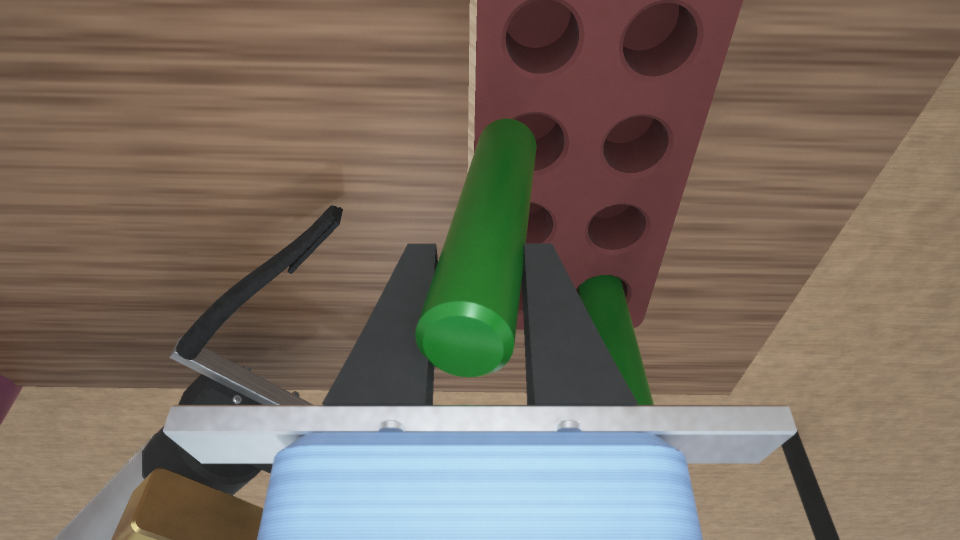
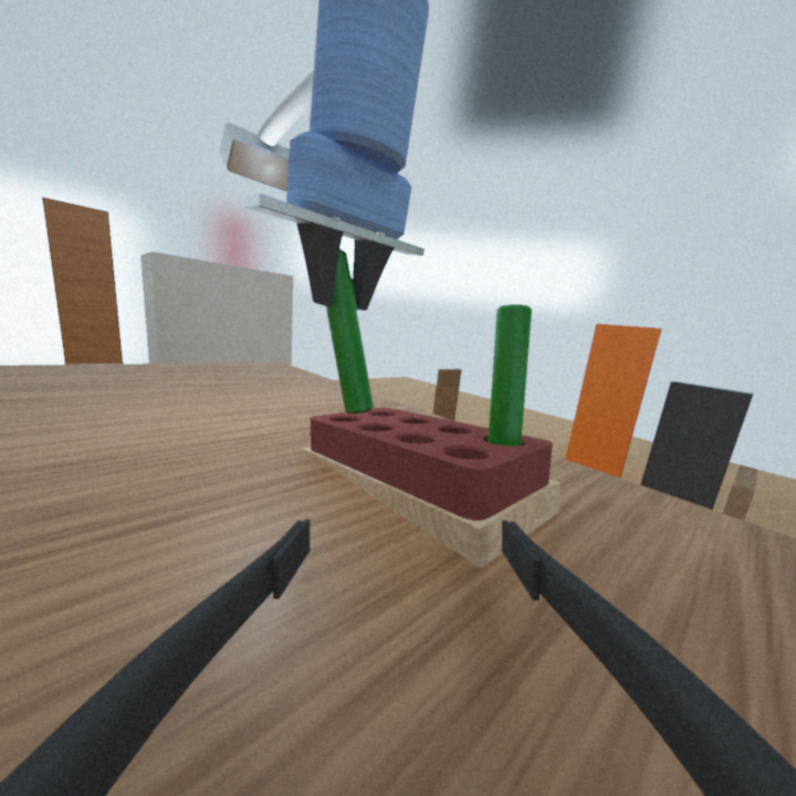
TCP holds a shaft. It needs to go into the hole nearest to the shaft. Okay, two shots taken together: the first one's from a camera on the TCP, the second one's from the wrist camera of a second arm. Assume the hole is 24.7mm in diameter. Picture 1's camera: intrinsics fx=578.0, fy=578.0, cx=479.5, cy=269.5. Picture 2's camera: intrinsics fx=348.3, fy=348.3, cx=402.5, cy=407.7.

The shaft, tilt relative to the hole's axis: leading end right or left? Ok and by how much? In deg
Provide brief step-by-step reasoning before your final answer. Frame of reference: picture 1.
Leading end at (507, 144)
50 mm back along its center line: (492, 211)
If it were straight, that would be at (513, 231)
The difference has a component of 18.0 px left
At about 3.44 px/mm, that's 18.0 / 3.44 = 5.2 mm
Its rear end leans asin(5.2 / 50) = 6° that way, so its leading end points right
Answer: Right, 6°

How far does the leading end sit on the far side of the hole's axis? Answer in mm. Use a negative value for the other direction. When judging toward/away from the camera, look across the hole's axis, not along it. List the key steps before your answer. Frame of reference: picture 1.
Picture 1: leading end at (507, 144), hole at (532, 145)
Picture 2: leading end at (359, 411), hole at (376, 427)
Let g be the gap along the axis, d the offset away from picture 1's camera, and s the offset to the right in picture 1
s ≈ -9.1 mm
In picture 1 it looks -1.6 mm out along the axis: 0.5 g + 0.86 d + 0.03 s = -1.6
In picture 2 it looks 11.0 mm out along the axis: 0.98 g - 0.15 d + 0.17 s = 11.0
Solving: g = 11.5 mm, d = -8.3 mm
Answer: -8.3

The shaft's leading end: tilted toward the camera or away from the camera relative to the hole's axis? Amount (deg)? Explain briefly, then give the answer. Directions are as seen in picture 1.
Leading end at (507, 144)
50 mm back along its center line: (492, 211)
If it were straight, that would be at (513, 231)
The difference has a component of 20.0 px toward the camera
At about 2.75 px/mm, that's 20.0 / 2.75 = 7.3 mm
Its rear end leans asin(7.3 / 50) = 8° that way, so its leading end points away from the camera
Answer: Away, 8°

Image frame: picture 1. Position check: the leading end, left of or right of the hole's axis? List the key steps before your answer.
Leading end at (507, 144), hole at (532, 145)
Gap along the axis ≈ 11.6 mm
Pushed straight in, it lands at (506, 129)
Its miss has a component of 24.3 px left
Scale that way ≈ 2.66 px/mm
Offset = 24.3 / 2.66 = 9.1 mm
Answer: Left
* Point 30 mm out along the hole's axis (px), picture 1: (538, 189)
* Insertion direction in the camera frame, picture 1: [0.00, -0.67, 0.74]
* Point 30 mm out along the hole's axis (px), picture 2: (377, 385)
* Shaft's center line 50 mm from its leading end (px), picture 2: (347, 340)
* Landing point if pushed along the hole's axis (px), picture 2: (359, 427)

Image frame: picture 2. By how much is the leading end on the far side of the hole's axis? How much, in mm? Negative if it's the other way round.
-1.1

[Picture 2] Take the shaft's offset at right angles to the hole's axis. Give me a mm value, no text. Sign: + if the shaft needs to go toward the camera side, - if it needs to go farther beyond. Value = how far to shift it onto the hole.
-1.1

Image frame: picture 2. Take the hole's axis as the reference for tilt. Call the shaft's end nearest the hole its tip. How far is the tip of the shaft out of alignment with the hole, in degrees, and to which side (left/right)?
10 degrees, right

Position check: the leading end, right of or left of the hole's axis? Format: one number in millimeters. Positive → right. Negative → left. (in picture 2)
-12.2

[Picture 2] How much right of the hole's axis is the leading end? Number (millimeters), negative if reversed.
-12.2
